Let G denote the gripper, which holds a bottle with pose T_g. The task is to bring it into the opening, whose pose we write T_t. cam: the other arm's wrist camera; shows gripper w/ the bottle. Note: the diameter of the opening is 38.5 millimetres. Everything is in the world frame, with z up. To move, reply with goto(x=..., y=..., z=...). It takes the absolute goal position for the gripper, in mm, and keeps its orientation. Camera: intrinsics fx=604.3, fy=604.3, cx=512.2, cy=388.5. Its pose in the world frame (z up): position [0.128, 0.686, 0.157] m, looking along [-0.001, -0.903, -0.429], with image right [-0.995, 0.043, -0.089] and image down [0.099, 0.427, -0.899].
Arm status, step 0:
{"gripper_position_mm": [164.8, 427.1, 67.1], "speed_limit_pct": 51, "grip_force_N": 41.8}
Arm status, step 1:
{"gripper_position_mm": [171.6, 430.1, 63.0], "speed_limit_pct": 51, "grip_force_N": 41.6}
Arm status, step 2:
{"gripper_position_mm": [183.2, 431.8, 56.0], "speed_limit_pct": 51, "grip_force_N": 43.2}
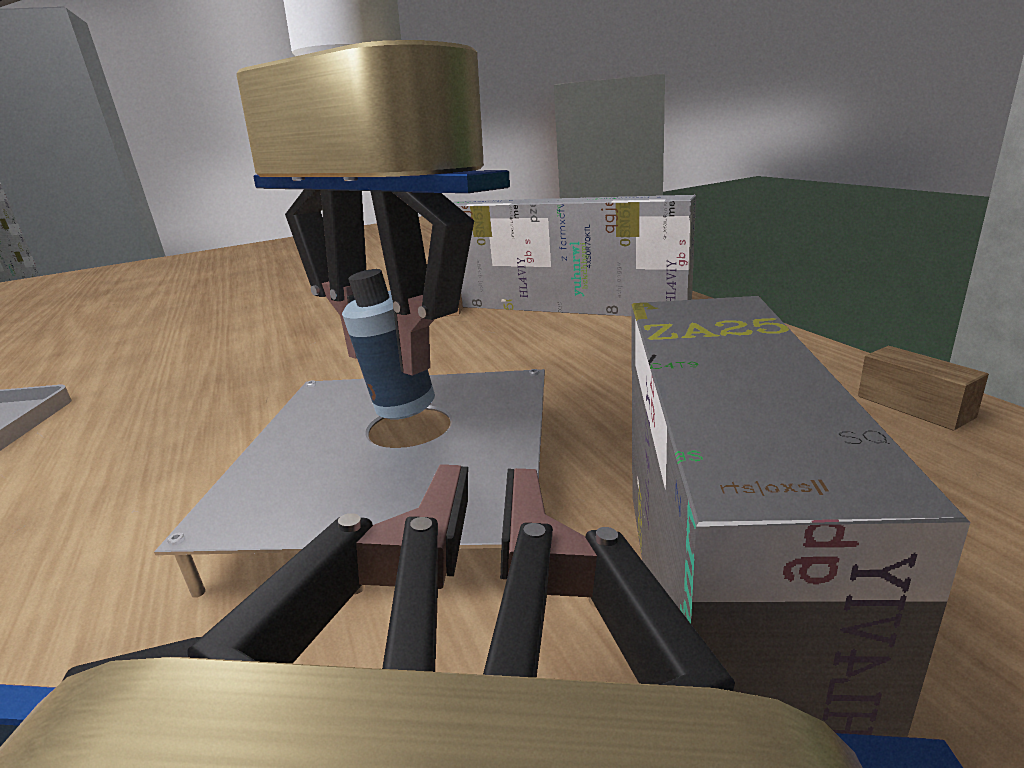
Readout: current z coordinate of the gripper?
56.0 mm

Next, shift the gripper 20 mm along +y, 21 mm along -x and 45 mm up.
goto(x=162.2, y=451.8, z=101.0)

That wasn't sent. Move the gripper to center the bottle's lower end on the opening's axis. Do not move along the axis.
goto(x=182.4, y=437.4, z=56.0)

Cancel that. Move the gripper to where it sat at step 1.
goto(x=171.6, y=430.1, z=63.0)
